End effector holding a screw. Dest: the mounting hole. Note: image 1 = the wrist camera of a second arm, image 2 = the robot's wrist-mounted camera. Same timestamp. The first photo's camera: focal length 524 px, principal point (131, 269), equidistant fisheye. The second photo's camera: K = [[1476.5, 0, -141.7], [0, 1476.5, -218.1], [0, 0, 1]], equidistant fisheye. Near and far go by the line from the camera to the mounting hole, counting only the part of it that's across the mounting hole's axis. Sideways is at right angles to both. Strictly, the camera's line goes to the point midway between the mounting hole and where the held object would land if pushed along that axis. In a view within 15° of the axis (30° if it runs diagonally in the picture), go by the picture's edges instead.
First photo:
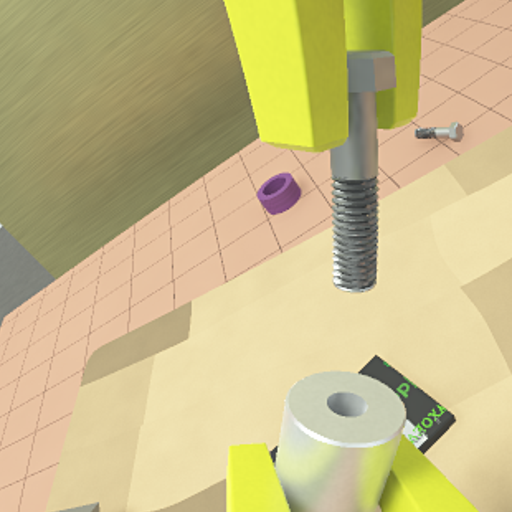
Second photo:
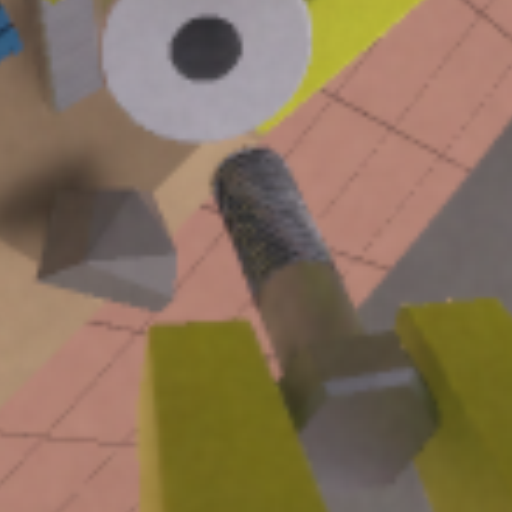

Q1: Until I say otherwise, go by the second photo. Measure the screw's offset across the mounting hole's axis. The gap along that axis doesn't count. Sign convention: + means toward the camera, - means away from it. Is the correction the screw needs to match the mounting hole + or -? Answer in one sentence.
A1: The correction is +.
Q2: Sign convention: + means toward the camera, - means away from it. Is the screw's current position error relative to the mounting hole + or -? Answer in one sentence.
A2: The error is -.
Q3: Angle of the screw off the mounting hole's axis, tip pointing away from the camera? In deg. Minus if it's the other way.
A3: -4.7
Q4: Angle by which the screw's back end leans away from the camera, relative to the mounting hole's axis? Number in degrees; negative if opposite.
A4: +4.7
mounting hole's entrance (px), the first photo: (347, 404)
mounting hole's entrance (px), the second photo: (205, 49)
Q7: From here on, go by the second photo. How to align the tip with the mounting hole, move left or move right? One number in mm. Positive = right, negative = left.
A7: -1
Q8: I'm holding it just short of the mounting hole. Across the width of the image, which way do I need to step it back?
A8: To the left.
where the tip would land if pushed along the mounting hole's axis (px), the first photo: (333, 403)
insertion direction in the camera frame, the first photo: [0.03, 0.92, 0.38]
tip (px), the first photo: (354, 283)
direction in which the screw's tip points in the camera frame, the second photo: [0.00, -0.30, 0.95]
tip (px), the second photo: (249, 177)
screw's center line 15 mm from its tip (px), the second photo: (301, 300)
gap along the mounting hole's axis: 19 mm
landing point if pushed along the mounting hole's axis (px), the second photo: (220, 65)
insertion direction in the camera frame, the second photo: [0.11, -0.25, 0.96]
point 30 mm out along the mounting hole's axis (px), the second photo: (251, 239)
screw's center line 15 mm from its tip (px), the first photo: (354, 169)
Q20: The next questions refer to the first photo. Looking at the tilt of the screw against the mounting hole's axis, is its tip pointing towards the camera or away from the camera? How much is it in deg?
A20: 4.3 degrees away
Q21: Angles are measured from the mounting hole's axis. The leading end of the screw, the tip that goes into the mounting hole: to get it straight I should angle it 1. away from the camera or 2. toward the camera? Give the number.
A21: 2
